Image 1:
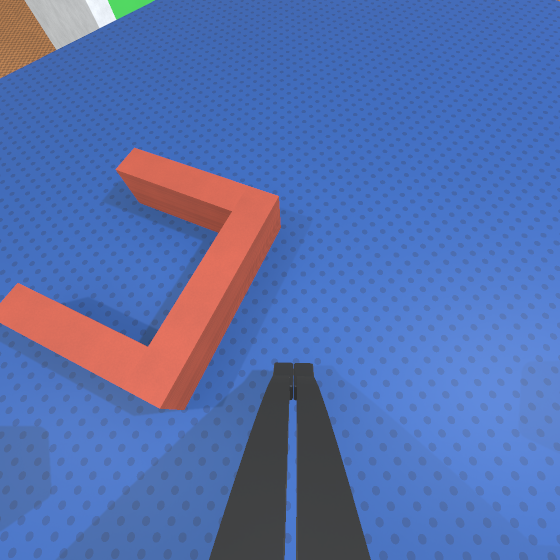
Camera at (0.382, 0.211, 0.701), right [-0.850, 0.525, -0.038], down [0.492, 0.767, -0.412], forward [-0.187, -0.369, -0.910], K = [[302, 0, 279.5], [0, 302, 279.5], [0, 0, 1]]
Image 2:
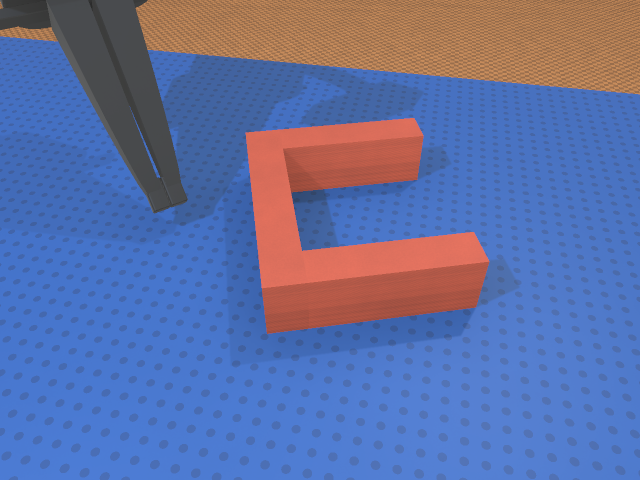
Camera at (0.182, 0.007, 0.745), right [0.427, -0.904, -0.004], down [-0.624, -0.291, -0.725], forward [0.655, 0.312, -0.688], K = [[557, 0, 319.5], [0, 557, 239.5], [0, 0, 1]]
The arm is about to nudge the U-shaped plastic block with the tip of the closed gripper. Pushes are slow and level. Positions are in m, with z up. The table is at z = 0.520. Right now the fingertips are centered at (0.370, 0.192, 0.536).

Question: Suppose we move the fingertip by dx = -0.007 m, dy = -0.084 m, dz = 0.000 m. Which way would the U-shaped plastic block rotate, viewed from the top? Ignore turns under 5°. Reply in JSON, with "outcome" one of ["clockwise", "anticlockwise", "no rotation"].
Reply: {"outcome": "anticlockwise"}
